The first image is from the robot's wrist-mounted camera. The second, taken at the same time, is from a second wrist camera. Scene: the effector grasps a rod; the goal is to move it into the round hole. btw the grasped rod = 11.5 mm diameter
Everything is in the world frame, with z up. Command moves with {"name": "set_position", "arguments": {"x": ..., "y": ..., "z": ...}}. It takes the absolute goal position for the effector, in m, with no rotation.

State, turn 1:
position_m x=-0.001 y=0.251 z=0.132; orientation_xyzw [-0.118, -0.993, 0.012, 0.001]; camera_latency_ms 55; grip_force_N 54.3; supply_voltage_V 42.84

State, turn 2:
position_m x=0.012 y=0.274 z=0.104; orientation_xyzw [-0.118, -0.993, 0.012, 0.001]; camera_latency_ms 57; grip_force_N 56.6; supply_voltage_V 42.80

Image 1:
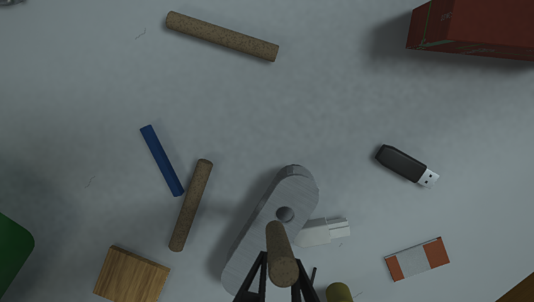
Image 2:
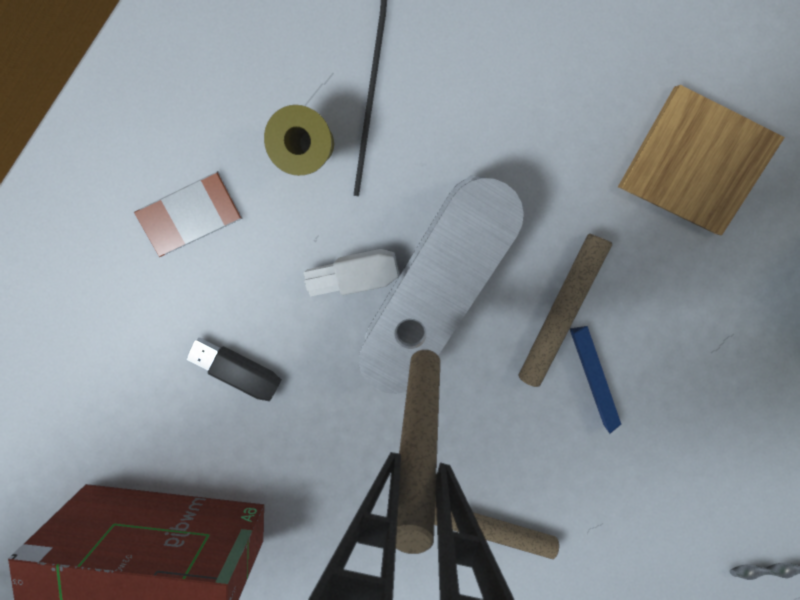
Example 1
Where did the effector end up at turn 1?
x=-0.001 y=0.251 z=0.132

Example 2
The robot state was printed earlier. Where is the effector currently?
x=0.012 y=0.274 z=0.104
